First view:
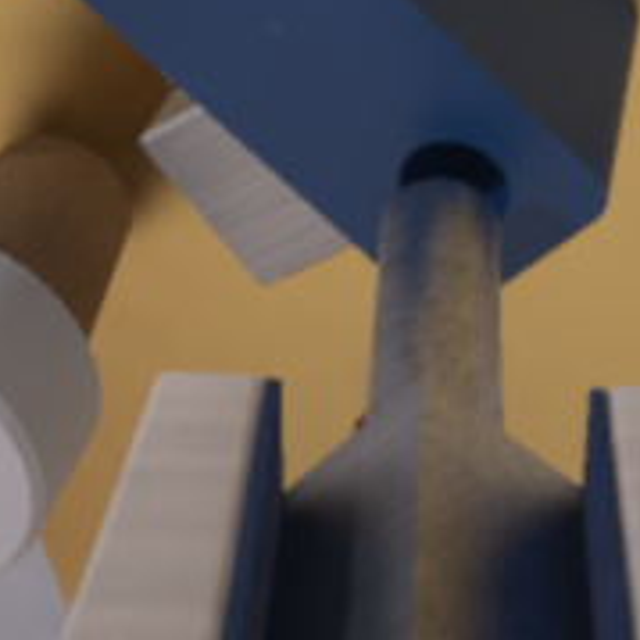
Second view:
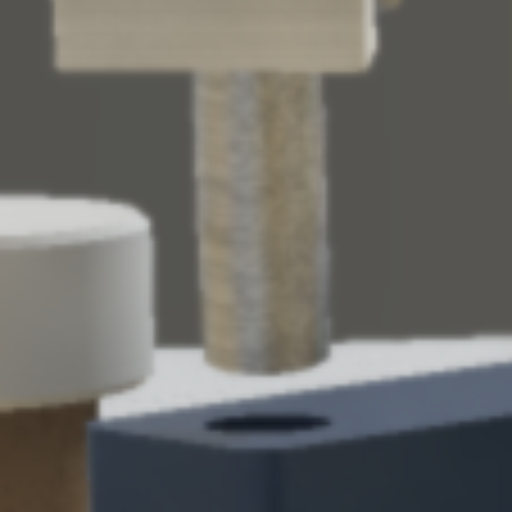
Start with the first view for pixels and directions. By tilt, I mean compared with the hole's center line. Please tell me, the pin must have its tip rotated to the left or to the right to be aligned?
To the right.

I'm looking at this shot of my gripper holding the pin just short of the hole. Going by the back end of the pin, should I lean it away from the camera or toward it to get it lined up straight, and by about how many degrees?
Away from the camera, 4°
